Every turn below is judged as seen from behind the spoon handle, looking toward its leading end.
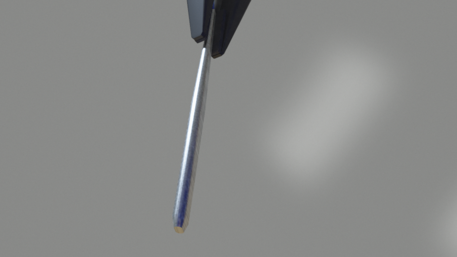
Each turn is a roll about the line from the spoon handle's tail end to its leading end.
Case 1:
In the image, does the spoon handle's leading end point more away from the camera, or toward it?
Toward
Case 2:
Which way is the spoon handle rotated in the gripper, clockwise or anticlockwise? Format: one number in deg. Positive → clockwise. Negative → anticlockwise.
-30
